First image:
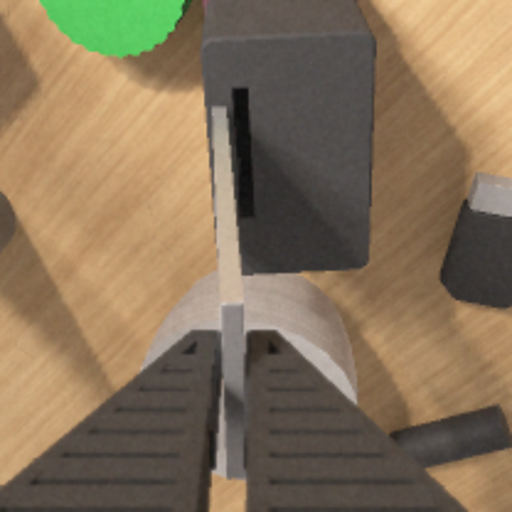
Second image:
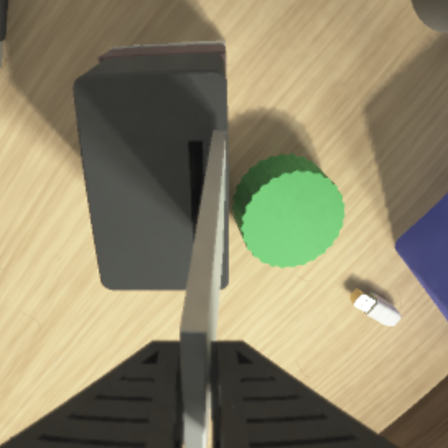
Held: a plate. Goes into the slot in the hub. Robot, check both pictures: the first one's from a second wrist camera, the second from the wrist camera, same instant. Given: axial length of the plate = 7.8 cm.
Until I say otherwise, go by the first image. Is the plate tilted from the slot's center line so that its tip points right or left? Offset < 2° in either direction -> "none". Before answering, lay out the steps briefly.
Tip at (221,174)
50 mm back along its center line: (228,292)
If it were straight, that would be at (216,300)
The difference has a component of 12.0 px right
At about 4.95 px/mm, that's 12.0 / 4.95 = 2.4 mm
Its rear end leans asin(2.4 / 50) = 3° that way, so its tip points left
=> Left
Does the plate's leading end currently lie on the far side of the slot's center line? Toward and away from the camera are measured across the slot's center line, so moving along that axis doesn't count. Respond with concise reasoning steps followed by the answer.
The first image: tip at (221,174), slot at (243,156)
The second image: tip at (218,193), slot at (198,203)
Let g be the gap along the axis, d the offset away from the first image's camera, and s the offset to the right in the first image
s ≈ -5.9 mm
In the first image it looks 4.7 mm out along the axis: 0.49 g + 0.87 d + 0.03 s = 4.7
In the second image it looks -3.4 mm out along the axis: 0.44 g - 0.9 d + 0.04 s = -3.4
Solving: g = 2.0 mm, d = 4.5 mm
=> Yes
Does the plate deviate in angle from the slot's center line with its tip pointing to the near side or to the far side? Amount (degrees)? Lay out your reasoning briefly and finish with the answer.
Tip at (221,174)
50 mm back along its center line: (228,292)
If it were straight, that would be at (216,300)
The difference has a component of 7.3 px to the near side
At about 3.9 px/mm, that's 7.3 / 3.9 = 1.9 mm
Its rear end leans asin(1.9 / 50) = 2° that way, so its tip points to the far side
=> Far side, 2°
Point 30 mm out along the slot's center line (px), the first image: (245,220)
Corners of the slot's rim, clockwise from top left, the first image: (232,88), (248,87), (254,217), (240,218)
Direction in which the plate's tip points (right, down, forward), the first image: [-0.09, -0.41, 0.91]
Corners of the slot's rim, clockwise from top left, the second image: (188,141), (202,140), (206,258), (193,258)
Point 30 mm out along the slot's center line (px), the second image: (193,257)
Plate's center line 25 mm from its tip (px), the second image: (213,239)
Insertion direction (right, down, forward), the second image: [0.04, -0.43, 0.90]
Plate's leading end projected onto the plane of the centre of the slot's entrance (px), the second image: (218,190)
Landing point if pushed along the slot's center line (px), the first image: (221,170)
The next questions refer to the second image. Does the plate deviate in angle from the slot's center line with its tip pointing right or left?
Right
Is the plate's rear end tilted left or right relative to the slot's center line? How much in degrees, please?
Left, 3°
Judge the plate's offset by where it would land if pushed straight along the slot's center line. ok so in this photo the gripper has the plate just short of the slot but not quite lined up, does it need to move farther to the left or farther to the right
farther to the left
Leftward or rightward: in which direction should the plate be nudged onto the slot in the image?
Leftward
